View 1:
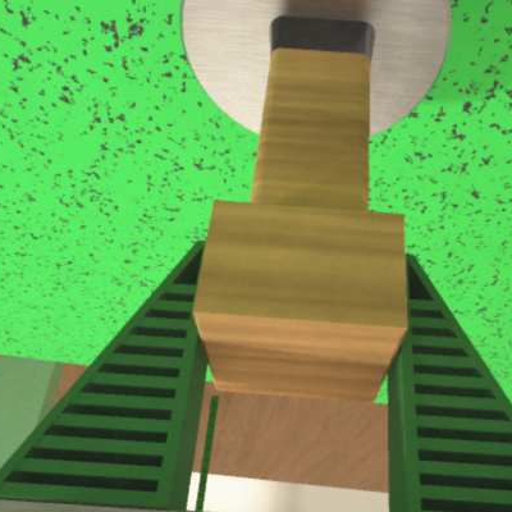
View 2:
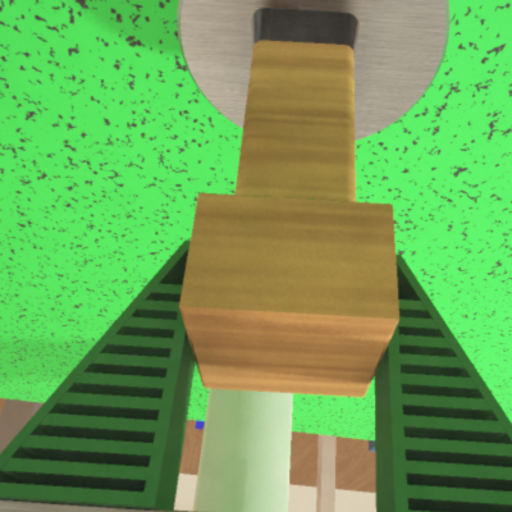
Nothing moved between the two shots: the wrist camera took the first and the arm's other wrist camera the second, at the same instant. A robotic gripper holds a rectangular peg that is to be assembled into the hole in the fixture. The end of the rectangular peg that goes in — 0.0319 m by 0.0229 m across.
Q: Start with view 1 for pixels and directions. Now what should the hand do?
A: It's lined up and straight, so guide it straight in.
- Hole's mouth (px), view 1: (320, 54)
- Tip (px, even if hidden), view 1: (319, 79)
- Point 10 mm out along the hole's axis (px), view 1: (319, 73)
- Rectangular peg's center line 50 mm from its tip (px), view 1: (310, 194)
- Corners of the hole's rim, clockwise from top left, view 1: (271, 16), (375, 23), (365, 87), (272, 81)
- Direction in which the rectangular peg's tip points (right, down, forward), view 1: [0.07, -0.87, 0.48]
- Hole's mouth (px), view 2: (303, 46)
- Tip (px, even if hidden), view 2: (302, 71)
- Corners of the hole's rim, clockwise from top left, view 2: (253, 8), (358, 14), (348, 80), (255, 74)
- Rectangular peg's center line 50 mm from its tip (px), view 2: (295, 188)
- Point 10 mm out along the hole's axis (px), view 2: (302, 65)
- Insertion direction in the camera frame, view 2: [0.06, -0.87, 0.49]
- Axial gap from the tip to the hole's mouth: 13.0 mm
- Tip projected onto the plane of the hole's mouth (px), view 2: (303, 46)
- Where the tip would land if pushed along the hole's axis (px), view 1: (320, 54)
